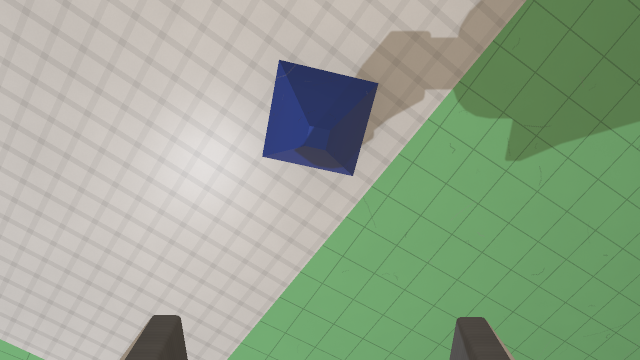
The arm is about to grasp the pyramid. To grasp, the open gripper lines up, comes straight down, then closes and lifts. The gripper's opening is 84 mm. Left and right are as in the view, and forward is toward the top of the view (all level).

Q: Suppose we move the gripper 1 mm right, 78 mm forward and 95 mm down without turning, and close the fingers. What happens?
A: A finger catches its edge, and pushes it aside.

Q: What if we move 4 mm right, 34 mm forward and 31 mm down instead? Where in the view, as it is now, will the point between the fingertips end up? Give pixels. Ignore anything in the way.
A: (328, 205)

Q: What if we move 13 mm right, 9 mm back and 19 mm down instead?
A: (353, 323)
